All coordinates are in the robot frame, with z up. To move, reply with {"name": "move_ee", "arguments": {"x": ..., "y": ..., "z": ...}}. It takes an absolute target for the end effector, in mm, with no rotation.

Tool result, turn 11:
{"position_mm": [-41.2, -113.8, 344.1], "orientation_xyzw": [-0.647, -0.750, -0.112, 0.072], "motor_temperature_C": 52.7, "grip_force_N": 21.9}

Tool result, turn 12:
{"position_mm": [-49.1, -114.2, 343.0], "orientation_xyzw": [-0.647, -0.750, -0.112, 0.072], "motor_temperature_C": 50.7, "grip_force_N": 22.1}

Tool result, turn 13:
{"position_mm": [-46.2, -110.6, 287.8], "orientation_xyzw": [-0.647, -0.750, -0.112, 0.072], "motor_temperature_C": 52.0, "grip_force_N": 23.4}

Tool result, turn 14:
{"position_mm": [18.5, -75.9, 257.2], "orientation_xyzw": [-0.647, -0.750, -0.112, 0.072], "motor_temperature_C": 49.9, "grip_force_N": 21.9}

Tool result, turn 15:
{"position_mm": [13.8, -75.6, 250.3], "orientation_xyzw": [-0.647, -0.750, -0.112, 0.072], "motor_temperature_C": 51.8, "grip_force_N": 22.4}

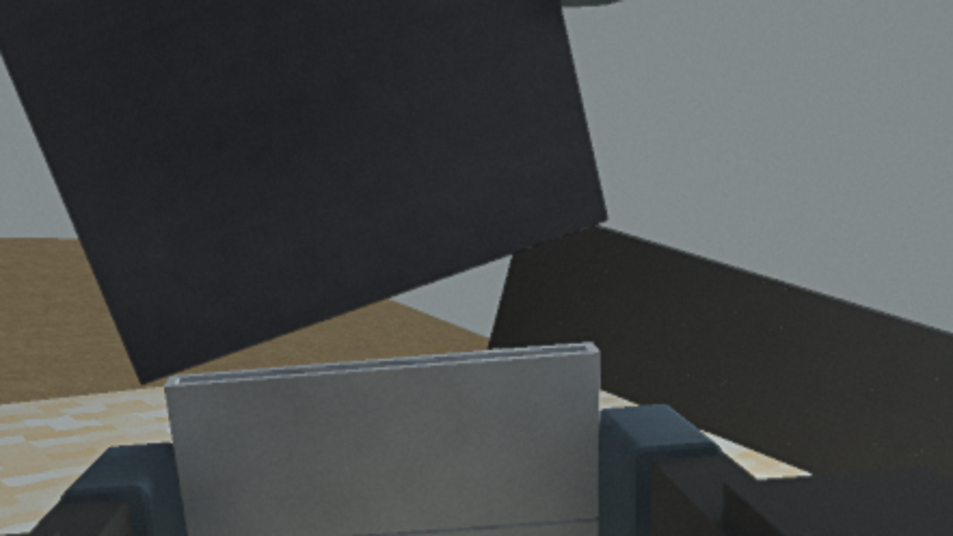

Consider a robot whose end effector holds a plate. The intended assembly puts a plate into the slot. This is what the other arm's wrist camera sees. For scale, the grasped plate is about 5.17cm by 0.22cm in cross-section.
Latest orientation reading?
[-0.647, -0.750, -0.112, 0.072]
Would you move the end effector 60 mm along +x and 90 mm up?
{"name": "move_ee", "arguments": {"x": 73.8, "y": -75.6, "z": 340.3}}
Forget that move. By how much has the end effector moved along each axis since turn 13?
[60.0, 35.0, -37.5]
